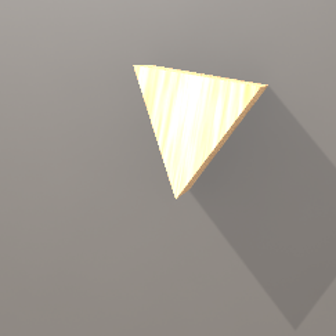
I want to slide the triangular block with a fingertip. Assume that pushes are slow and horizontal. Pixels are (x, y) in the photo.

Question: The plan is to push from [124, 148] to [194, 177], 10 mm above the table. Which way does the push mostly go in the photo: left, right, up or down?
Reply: right

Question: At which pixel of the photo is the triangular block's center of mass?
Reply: [196, 115]

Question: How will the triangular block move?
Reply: It slides, and turns counterclockwise by about 35° (seen from above).
